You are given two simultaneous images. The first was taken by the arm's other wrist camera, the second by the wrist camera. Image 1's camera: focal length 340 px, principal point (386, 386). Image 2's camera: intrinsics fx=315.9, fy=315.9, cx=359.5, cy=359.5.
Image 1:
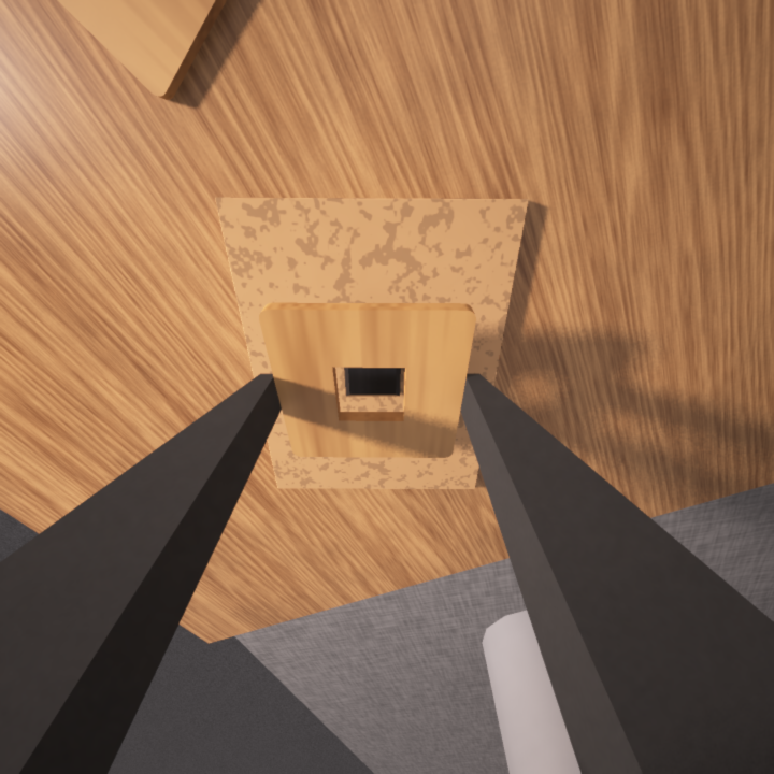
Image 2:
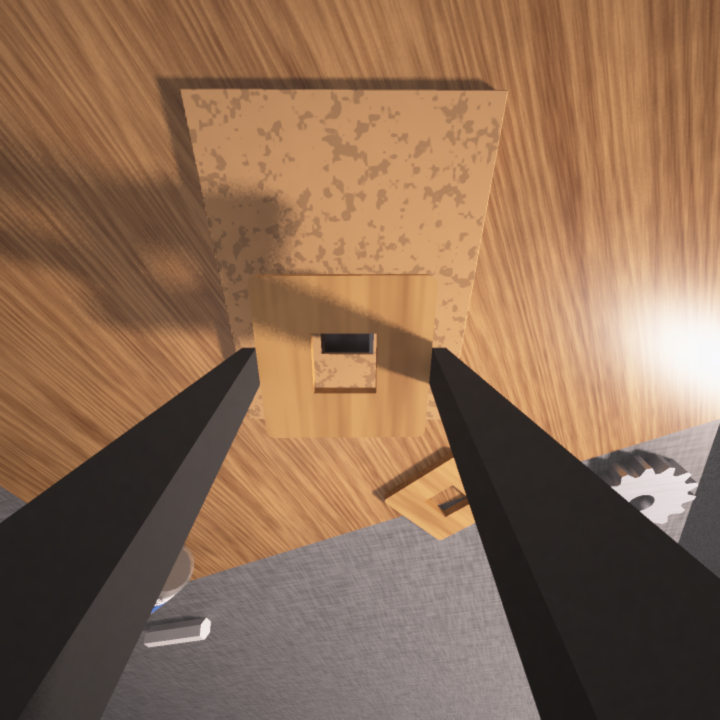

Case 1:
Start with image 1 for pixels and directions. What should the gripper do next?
Swing the grasped square ring's tail end 8° toward the viewer, pivoting on its leading end. Move the grasped square ring 3 mm away from the viewer. Then push it straight on.
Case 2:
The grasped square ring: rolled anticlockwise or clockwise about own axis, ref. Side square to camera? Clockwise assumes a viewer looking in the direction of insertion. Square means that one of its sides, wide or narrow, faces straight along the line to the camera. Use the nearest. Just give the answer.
Anticlockwise
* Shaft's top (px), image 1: (372, 374)
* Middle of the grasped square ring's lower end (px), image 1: (371, 386)
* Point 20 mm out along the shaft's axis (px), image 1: (369, 405)
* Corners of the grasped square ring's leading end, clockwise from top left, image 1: (261, 302), (474, 302), (450, 448), (296, 447)
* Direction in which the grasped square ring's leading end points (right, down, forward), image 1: [0.01, -0.61, 0.79]
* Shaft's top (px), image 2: (346, 332)
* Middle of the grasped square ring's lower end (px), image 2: (344, 359)
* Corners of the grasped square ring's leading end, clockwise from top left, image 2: (251, 274), (434, 273), (421, 429), (270, 430)
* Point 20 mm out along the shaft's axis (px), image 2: (344, 359)
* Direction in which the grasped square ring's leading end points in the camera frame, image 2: [-0.01, -0.37, 0.93]
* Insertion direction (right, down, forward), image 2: [0.00, -0.49, 0.87]
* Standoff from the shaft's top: 14 mm
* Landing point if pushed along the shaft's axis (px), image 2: (346, 340)
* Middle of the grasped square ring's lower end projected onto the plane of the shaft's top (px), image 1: (372, 365)
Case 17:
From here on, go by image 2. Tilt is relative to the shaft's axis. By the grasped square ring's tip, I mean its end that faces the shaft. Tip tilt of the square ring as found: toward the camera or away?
As found, the tip is tilted 8° away from the camera.
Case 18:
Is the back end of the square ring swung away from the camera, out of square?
No
